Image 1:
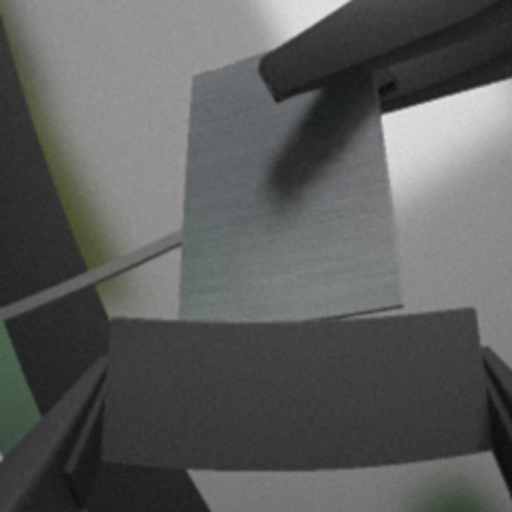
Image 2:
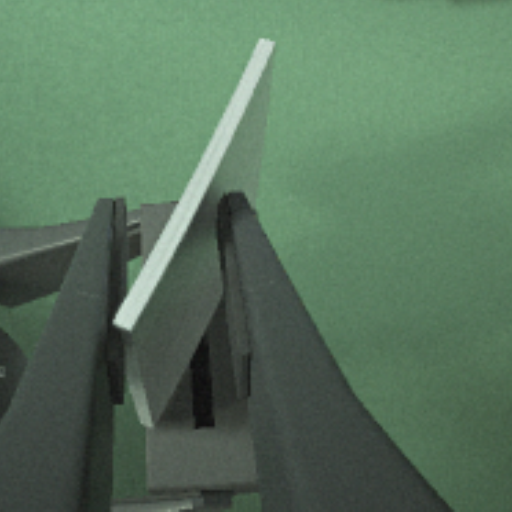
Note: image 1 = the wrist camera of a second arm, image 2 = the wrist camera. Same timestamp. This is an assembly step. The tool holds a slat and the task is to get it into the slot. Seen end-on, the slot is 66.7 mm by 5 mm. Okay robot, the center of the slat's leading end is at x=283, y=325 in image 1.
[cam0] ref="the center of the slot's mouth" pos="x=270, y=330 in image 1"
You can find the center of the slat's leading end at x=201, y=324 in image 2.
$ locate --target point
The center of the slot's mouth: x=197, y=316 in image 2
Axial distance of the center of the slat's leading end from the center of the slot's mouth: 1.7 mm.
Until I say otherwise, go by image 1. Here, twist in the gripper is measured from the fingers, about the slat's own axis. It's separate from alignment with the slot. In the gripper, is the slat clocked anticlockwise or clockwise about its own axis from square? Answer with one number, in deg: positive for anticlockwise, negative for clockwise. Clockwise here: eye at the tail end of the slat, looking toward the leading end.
-26.5
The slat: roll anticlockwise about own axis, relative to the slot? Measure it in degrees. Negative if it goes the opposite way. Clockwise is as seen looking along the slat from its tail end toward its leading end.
-26.5
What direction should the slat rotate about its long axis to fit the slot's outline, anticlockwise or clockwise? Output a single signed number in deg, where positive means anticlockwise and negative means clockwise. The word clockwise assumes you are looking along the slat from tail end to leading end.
+26.5
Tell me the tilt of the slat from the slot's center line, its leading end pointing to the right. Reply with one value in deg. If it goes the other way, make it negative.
+0.6
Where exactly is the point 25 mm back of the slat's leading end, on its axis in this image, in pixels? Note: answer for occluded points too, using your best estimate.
x=280, y=237
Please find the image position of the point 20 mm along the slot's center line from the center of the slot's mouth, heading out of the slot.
x=269, y=259
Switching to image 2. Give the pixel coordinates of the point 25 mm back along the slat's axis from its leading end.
x=202, y=294
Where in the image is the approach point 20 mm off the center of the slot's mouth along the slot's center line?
x=197, y=292
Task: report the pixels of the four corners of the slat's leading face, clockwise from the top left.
x=240, y=227, x=252, y=231, x=153, y=428, x=140, y=423
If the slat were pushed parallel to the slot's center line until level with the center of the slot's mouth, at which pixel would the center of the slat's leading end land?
x=200, y=326
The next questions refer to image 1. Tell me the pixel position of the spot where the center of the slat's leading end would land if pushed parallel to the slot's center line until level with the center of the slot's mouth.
x=283, y=331
